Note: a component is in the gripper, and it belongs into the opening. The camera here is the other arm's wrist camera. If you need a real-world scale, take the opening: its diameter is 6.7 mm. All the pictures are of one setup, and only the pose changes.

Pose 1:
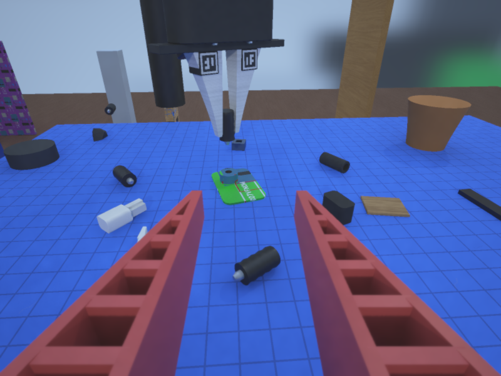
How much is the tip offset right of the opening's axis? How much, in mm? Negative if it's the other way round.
0.0
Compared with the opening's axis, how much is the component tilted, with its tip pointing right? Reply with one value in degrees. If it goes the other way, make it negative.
0.0
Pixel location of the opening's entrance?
(228, 171)

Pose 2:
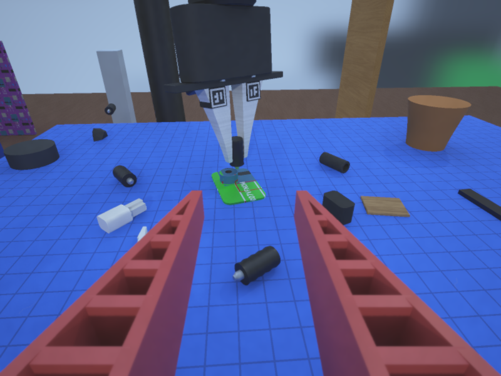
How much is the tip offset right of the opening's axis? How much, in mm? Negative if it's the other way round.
8.9
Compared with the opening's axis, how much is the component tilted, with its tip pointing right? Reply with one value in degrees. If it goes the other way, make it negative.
1.3
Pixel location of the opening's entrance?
(228, 171)

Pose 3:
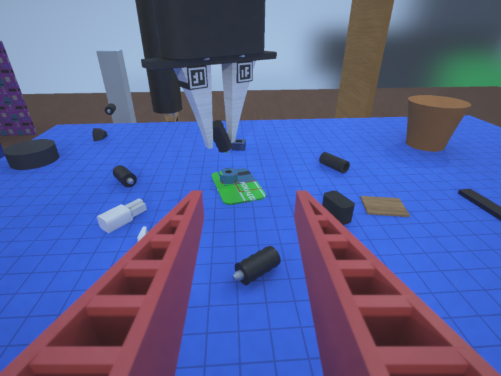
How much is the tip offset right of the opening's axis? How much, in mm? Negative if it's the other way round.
-0.2
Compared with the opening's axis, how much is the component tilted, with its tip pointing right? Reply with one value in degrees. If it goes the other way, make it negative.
19.2
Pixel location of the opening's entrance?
(228, 171)

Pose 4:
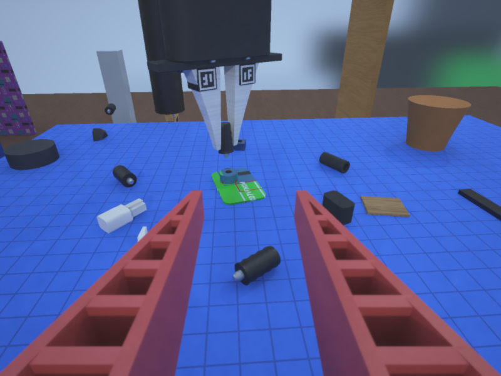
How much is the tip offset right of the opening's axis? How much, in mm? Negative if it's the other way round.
-1.2
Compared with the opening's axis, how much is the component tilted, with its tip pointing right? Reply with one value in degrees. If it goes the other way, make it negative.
4.5
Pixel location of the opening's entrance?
(228, 171)

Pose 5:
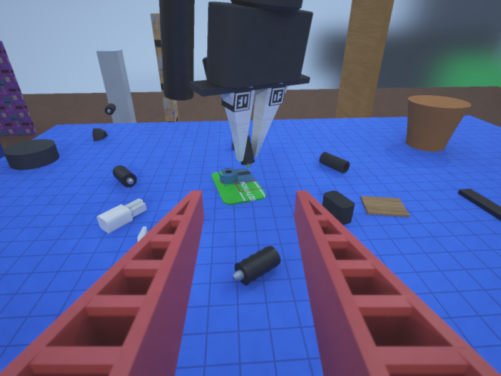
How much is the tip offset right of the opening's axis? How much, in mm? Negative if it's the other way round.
21.2
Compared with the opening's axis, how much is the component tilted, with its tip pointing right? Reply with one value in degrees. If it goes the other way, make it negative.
11.0
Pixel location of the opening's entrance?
(228, 171)

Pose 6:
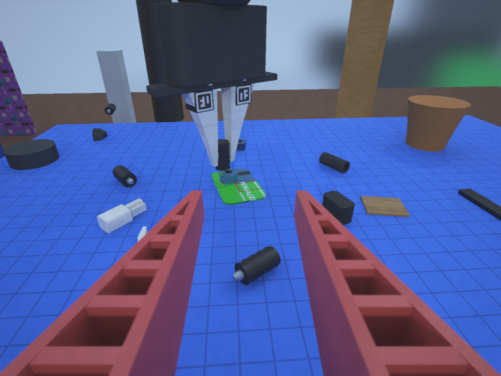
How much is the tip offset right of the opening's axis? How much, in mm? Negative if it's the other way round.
-5.7
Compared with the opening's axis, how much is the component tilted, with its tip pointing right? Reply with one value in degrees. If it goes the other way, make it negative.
0.0
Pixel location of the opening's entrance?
(228, 171)

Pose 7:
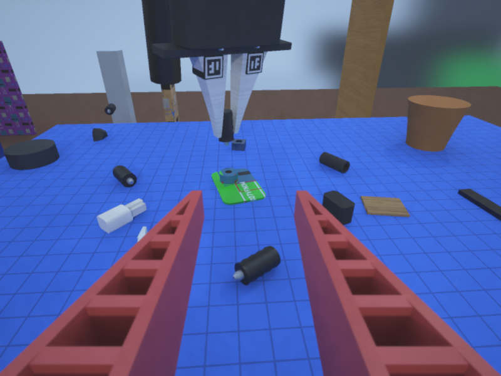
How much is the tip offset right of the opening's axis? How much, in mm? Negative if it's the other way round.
-0.7
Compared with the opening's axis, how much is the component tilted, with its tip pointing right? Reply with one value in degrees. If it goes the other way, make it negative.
1.6
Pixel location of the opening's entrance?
(228, 171)

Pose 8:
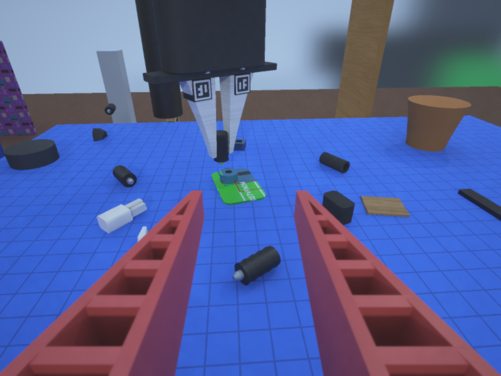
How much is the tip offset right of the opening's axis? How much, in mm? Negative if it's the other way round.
-6.7
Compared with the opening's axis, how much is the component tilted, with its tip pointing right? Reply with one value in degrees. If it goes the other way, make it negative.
-0.6
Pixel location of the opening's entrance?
(228, 171)
